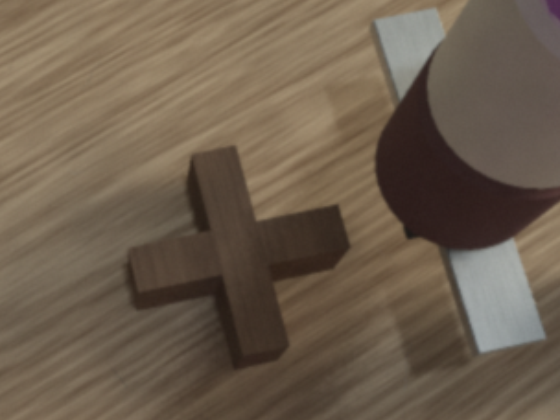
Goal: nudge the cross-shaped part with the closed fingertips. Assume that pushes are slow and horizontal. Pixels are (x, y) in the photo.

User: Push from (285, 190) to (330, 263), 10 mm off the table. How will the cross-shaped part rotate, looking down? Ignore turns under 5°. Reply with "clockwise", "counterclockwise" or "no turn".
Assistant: clockwise
